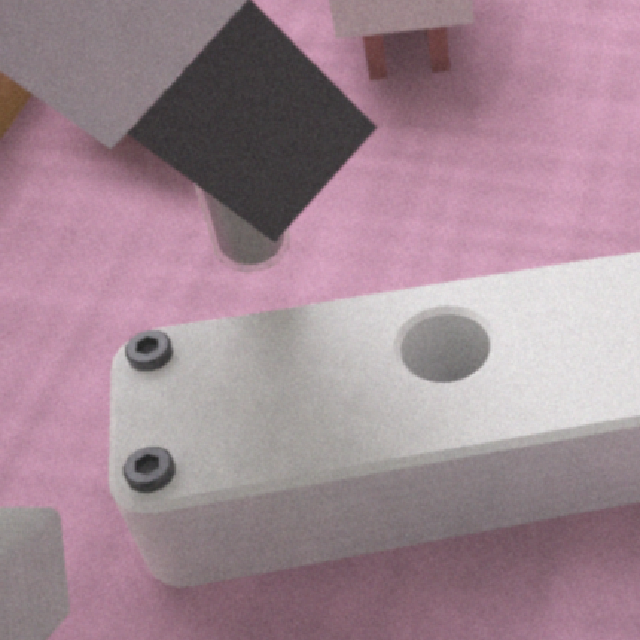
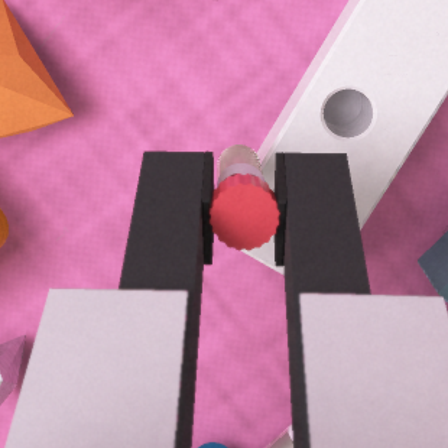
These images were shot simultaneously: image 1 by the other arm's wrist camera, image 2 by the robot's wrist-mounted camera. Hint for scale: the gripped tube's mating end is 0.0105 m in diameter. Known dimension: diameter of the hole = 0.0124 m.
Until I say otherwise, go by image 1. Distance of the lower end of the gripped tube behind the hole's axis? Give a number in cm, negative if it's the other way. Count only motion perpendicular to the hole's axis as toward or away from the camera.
1.9

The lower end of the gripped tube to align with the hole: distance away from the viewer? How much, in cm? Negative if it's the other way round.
-1.9

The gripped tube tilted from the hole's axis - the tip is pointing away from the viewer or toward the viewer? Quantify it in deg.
Away, 1.8°

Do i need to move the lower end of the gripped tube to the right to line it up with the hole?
Yes

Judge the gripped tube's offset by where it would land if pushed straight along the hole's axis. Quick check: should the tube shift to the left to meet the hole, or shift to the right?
It should shift to the right.

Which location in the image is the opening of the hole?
(445, 343)

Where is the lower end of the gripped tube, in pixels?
(253, 247)

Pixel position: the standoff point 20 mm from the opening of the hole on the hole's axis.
(432, 241)

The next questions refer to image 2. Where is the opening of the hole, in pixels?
(348, 114)

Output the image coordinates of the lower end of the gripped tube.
(238, 164)

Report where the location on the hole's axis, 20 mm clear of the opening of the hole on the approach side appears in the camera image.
(361, 128)

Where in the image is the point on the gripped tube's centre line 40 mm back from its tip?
(244, 213)

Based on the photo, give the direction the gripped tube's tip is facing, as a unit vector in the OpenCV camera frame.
[0.02, -0.15, 0.99]

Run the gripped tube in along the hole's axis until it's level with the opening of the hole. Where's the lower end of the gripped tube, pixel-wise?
(238, 158)

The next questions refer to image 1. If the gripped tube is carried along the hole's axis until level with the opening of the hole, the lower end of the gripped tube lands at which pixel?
(262, 278)

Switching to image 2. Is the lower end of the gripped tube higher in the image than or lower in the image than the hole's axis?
Lower
